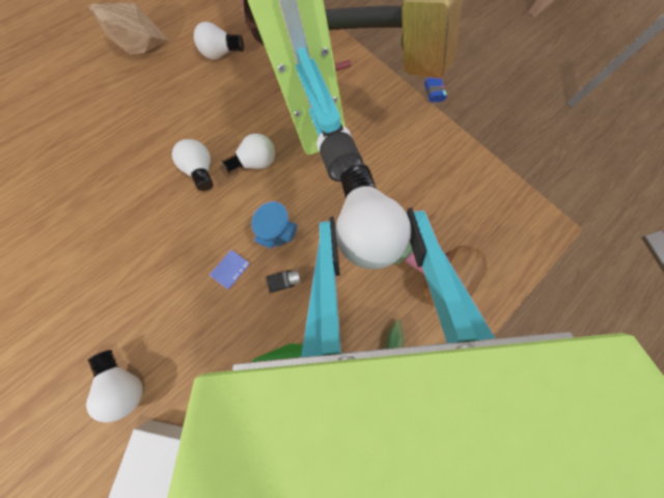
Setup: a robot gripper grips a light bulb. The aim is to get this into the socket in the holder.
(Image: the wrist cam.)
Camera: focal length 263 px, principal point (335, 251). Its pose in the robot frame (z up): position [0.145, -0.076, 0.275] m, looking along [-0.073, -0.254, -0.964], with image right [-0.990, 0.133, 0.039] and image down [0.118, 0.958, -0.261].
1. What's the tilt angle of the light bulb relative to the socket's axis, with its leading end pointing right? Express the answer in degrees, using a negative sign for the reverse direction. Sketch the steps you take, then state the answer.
Leading end at (354, 173)
50 mm back along its center line: (379, 254)
If it were straight, that would be at (389, 251)
The difference has a component of 11.0 px left
At about 2.23 px/mm, that's 11.0 / 2.23 = 4.9 mm
Its back end leans asin(4.9 / 50) = 6° that way, so its leading end points right
=> 6

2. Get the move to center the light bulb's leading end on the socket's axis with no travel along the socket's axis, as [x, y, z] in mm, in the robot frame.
[1.9, 1.4, -4.4]

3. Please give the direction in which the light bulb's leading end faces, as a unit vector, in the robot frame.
[0.05, -0.97, -0.22]

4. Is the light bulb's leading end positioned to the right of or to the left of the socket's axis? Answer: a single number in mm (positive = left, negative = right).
-3.4

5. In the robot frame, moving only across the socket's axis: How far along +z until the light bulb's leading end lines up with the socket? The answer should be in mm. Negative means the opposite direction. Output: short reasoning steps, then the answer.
Move right ≈ -3.4 mm, along [-0.93, -0.22, 0.30]
Move to the far side ≈ 3.7 mm, along [-0.34, 0.17, -0.92]
z: -3.4 × 0.3 + 3.7 × -0.92 = -4.4 mm
=> -4.4

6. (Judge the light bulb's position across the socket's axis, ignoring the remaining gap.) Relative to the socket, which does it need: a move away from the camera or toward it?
away

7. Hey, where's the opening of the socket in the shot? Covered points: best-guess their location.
(345, 168)

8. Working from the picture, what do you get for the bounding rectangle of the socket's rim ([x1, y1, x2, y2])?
[331, 155, 360, 179]

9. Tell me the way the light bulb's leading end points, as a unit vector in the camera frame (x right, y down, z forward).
[-0.19, -0.87, 0.46]

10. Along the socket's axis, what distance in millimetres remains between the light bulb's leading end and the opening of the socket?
9.9 mm

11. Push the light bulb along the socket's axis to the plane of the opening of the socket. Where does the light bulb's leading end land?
(349, 161)
